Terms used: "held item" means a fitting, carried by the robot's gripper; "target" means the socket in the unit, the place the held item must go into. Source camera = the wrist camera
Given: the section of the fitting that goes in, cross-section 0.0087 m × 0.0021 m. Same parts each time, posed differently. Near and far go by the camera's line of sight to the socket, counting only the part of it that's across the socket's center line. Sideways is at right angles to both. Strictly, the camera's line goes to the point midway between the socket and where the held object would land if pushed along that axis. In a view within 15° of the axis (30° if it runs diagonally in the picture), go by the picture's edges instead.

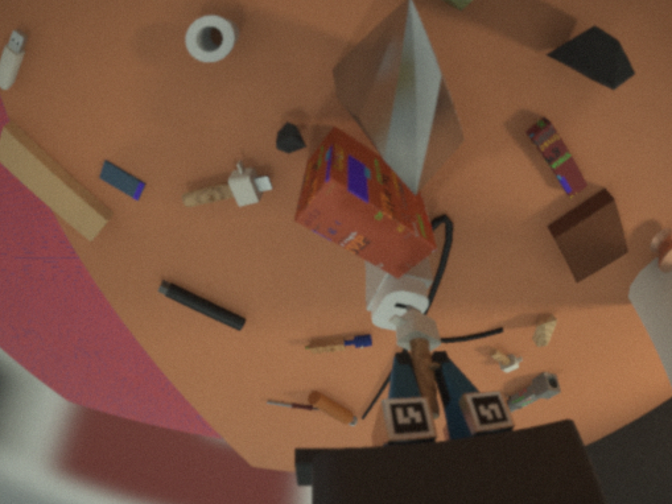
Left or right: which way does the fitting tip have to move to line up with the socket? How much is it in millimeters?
Left, 4.9 mm
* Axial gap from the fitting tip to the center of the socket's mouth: 8.0 mm

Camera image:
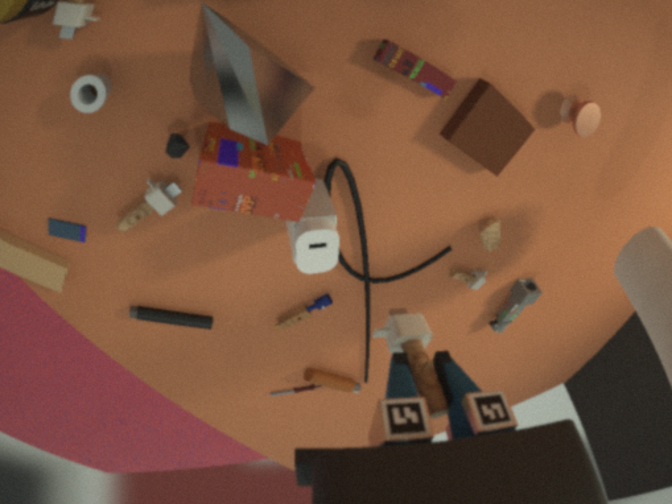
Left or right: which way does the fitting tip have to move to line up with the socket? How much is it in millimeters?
Left, 28.5 mm
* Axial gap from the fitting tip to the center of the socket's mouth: 54.0 mm

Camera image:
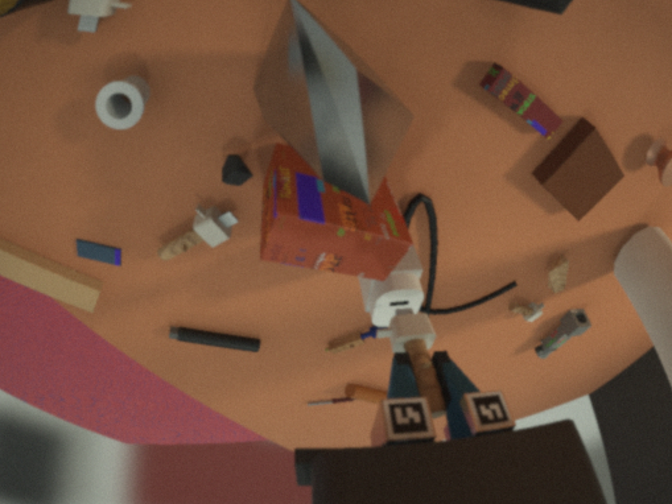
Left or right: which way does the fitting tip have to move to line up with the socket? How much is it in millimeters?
Left, 1.1 mm
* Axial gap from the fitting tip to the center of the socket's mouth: 6.3 mm

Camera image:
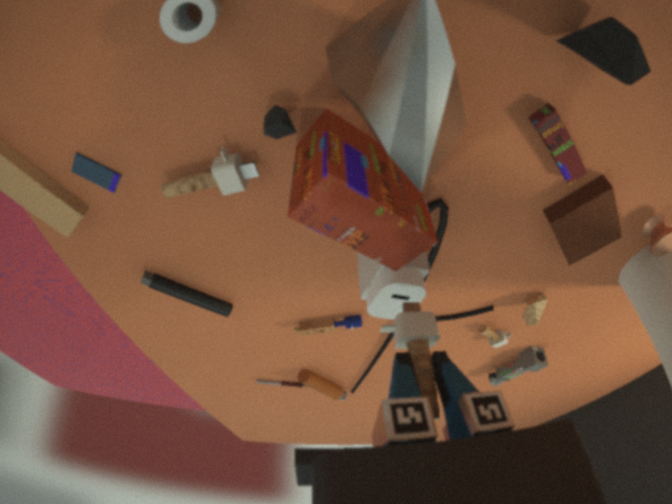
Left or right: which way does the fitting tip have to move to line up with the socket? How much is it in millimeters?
Left, 4.6 mm
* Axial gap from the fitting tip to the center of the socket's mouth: 8.9 mm

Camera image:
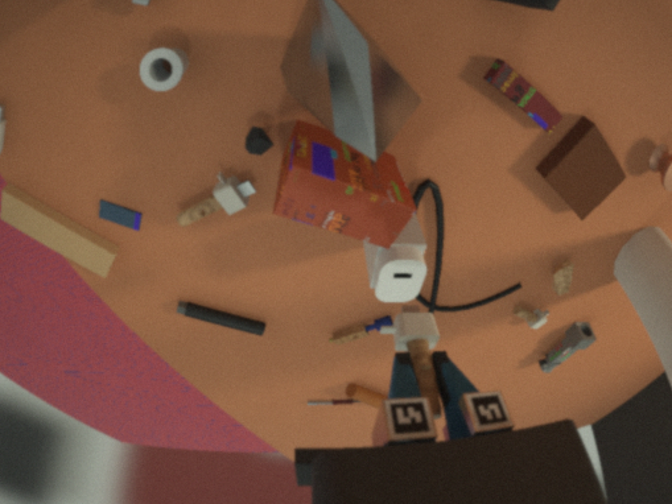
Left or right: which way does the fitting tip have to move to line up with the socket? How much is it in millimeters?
0.0 mm
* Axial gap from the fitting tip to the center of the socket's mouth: 20.7 mm

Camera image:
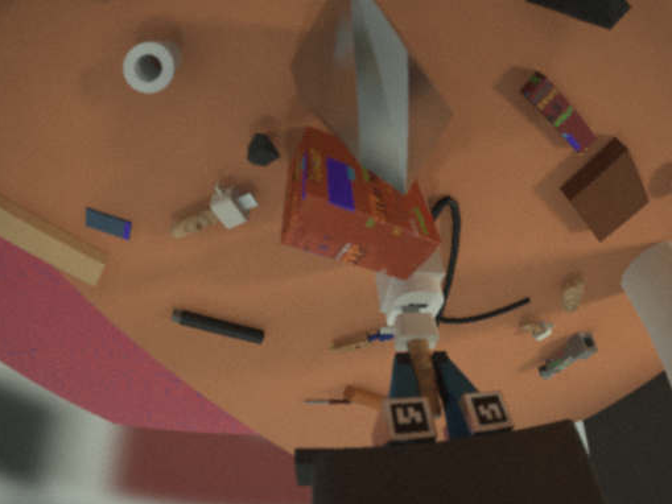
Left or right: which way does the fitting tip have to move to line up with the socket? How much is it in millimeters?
Right, 4.0 mm
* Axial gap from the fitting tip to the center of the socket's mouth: 0.2 mm

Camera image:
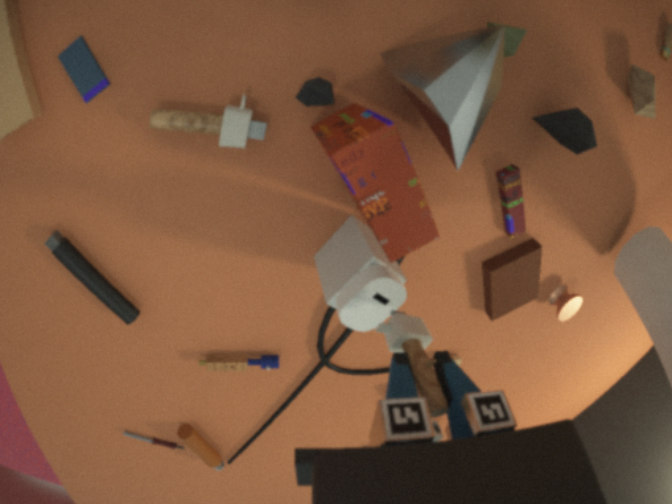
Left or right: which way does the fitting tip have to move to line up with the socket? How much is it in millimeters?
Left, 4.6 mm
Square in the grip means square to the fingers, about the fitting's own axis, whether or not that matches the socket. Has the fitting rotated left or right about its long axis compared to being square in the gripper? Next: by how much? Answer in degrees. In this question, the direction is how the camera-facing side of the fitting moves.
Right, 23 degrees
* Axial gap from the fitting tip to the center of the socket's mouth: 4.8 mm

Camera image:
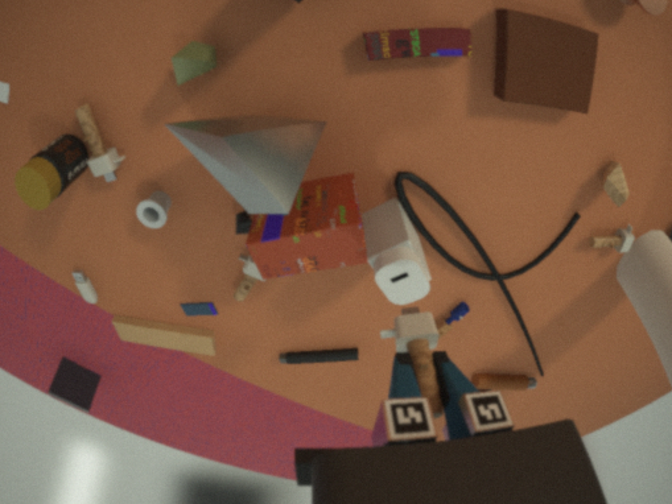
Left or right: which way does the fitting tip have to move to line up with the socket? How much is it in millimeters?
Left, 2.1 mm
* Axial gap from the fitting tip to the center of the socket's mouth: 23.2 mm
